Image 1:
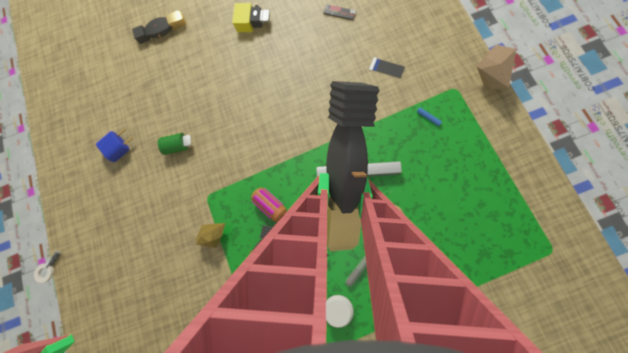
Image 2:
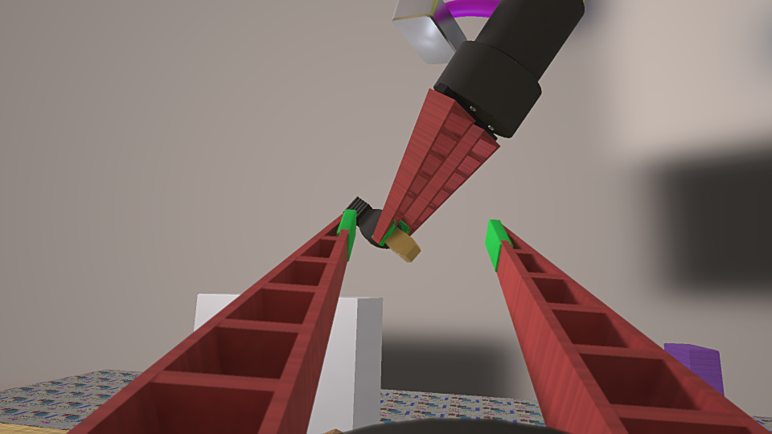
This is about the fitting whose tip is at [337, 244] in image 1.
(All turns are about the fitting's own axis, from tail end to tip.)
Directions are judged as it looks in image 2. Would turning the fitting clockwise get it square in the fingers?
no
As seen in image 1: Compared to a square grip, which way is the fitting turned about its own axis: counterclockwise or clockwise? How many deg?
counterclockwise, 17 deg
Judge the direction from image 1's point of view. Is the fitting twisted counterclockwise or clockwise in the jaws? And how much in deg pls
counterclockwise, 17 deg
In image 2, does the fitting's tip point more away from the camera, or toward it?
toward
